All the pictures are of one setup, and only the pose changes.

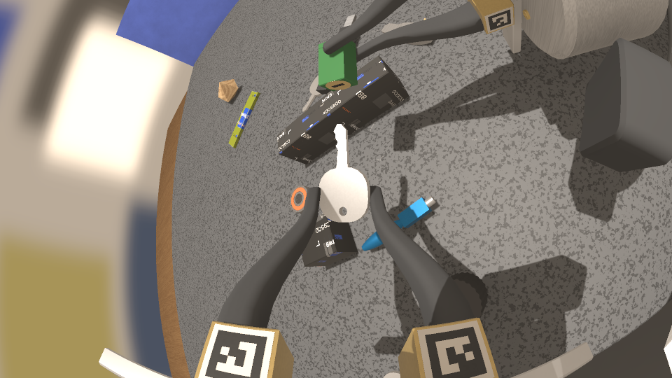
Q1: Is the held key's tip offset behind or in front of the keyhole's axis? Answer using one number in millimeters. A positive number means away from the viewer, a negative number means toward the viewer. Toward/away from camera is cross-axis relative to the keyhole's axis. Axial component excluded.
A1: -2.1
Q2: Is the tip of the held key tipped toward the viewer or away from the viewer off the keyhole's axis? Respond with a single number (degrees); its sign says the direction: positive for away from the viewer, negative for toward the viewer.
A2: 3
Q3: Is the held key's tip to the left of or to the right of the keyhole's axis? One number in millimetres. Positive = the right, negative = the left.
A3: 0.4
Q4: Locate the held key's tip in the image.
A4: (339, 124)

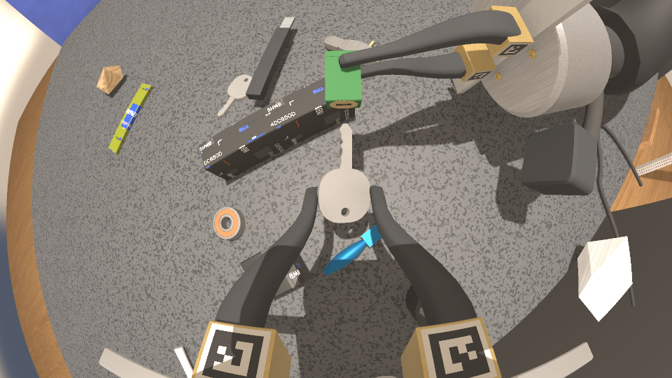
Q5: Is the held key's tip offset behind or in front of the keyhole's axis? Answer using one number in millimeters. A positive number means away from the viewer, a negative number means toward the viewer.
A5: 5.2
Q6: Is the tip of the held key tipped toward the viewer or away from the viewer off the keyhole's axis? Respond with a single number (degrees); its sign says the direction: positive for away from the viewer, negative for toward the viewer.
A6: -2
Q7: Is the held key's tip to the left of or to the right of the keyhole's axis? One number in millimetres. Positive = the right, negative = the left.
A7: 0.3
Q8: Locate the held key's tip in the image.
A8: (344, 123)

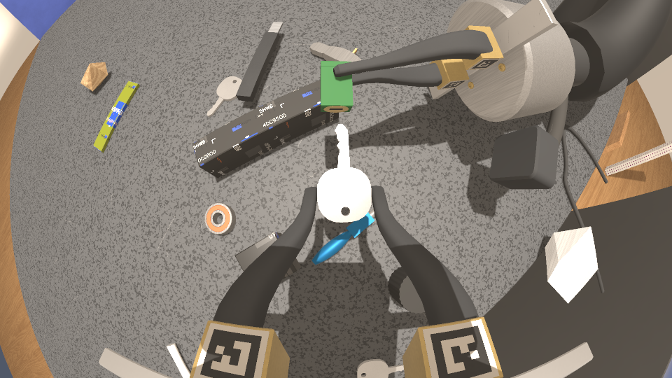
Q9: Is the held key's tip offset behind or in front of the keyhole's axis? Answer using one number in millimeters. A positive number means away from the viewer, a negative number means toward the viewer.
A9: -7.1
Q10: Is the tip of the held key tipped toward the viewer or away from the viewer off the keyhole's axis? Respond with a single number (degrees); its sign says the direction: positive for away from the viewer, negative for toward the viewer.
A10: 3
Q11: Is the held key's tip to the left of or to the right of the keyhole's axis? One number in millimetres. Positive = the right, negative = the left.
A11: 1.8
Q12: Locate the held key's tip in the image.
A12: (340, 124)

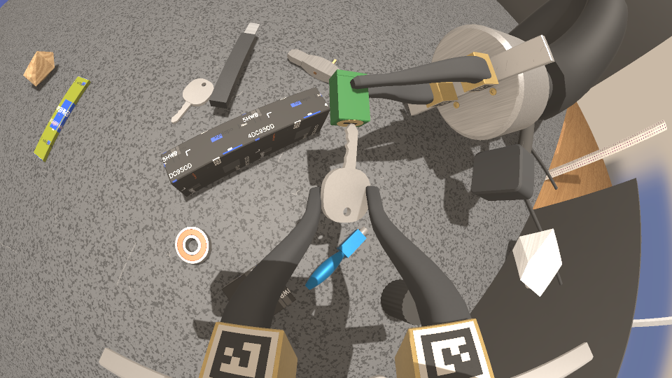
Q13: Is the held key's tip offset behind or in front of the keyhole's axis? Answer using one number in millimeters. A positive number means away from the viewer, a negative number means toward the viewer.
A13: -1.4
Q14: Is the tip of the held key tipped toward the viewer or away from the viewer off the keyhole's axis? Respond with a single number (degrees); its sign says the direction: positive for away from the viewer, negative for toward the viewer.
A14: -3
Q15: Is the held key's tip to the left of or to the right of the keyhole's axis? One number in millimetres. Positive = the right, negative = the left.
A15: 0.6
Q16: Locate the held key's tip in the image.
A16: (351, 124)

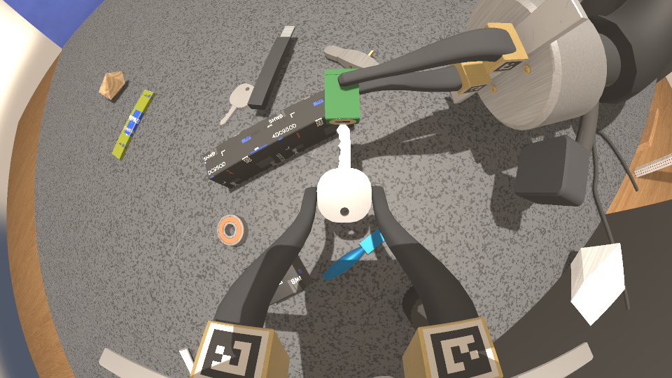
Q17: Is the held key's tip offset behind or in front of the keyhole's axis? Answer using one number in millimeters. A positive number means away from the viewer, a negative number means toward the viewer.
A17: 0.0
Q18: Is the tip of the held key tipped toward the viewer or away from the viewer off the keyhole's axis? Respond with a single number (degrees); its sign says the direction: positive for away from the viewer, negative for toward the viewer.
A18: 0
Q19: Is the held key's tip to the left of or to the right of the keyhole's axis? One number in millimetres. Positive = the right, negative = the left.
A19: 0.0
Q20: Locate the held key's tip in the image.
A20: (342, 124)

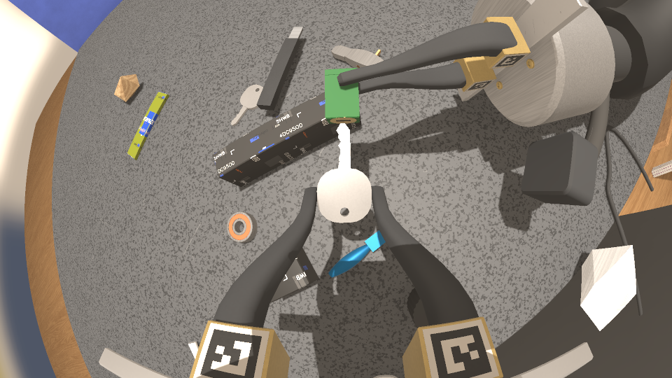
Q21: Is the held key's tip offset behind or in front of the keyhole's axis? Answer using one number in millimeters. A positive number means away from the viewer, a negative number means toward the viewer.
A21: -2.7
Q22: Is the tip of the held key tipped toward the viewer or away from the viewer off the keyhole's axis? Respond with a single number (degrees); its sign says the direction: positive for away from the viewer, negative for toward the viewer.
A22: -2
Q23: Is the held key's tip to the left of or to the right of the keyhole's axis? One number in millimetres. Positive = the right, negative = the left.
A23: -0.3
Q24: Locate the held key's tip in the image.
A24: (342, 123)

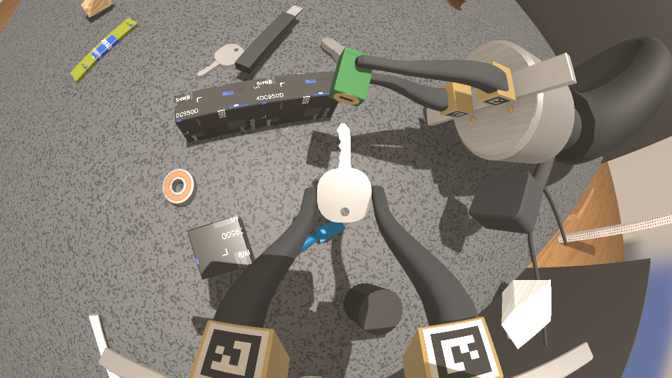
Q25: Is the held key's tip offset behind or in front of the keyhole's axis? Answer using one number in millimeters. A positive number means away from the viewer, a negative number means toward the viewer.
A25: 1.1
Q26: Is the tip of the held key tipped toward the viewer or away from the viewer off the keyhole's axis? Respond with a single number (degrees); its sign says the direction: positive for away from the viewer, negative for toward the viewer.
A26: -4
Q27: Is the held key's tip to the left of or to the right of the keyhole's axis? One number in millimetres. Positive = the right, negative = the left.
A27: 1.1
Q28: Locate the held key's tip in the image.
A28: (342, 124)
